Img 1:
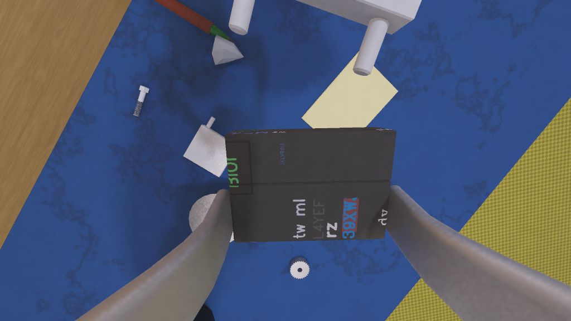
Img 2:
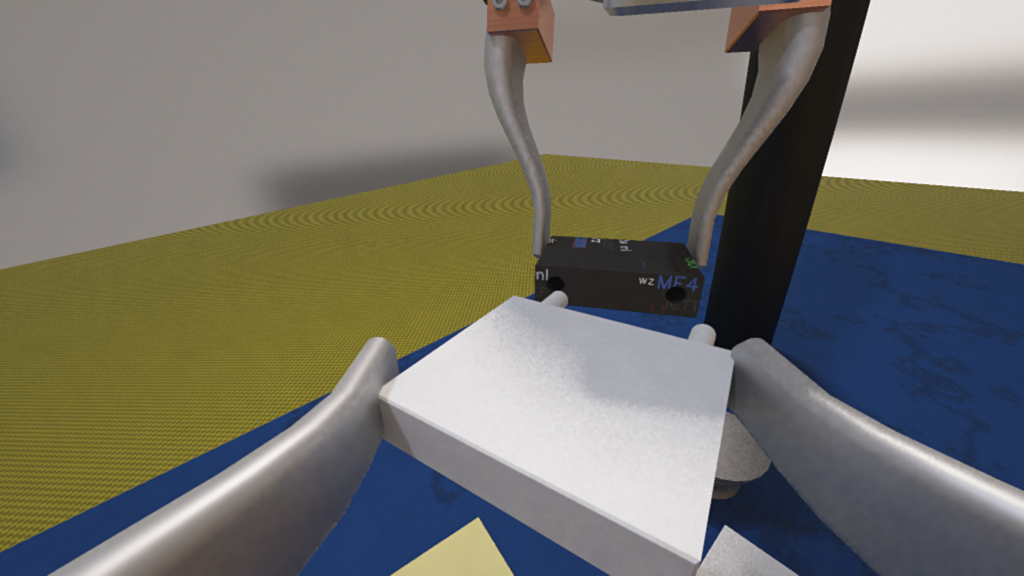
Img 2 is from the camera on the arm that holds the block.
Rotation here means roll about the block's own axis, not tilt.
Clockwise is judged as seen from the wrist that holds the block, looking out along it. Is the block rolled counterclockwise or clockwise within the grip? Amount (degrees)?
1° counterclockwise
